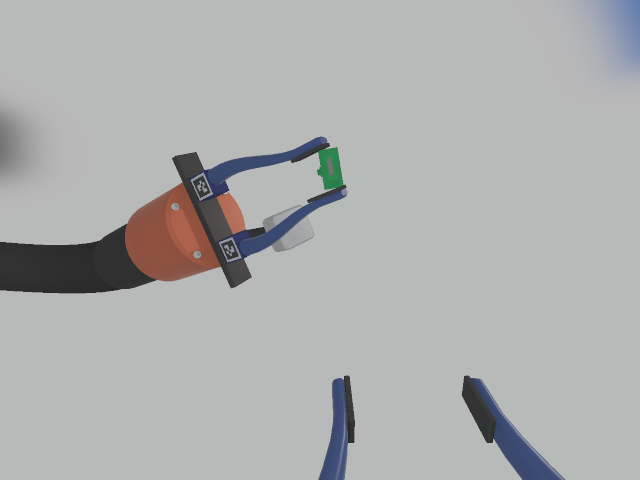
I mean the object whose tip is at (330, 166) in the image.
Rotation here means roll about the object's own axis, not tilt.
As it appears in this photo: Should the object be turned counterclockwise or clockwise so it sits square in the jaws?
Counterclockwise
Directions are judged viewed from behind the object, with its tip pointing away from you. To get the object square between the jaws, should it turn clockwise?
Yes
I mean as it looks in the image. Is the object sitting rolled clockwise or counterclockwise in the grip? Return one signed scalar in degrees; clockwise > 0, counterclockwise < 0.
+13
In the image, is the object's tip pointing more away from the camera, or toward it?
Toward
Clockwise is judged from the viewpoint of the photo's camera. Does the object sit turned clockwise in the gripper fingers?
Yes
